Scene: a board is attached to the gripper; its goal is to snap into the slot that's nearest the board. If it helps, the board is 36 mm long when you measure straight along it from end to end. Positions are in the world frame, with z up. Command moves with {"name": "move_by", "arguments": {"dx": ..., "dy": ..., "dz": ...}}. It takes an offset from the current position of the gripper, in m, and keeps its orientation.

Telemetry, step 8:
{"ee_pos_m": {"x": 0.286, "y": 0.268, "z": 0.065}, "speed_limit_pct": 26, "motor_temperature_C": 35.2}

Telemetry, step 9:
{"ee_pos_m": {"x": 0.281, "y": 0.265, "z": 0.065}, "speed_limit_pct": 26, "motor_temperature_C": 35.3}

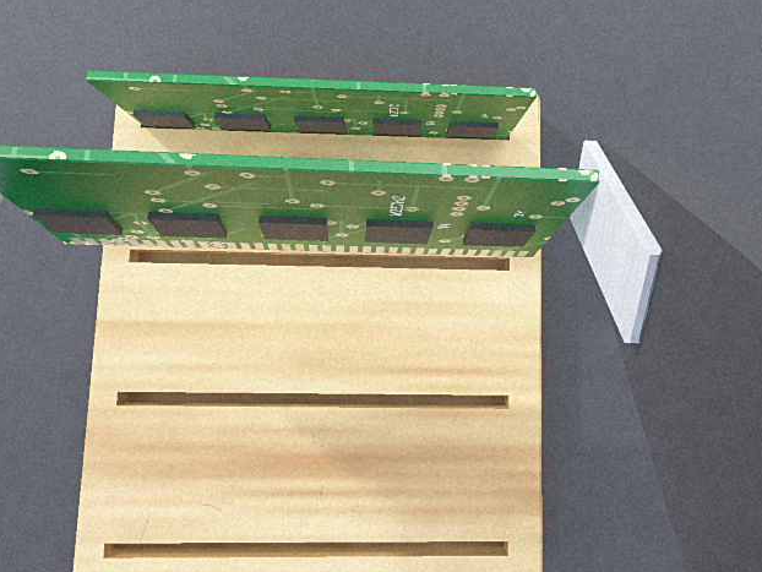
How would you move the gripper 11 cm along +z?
{"name": "move_by", "arguments": {"dx": 0.000, "dy": 0.000, "dz": 0.110}}
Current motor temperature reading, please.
35.3 C
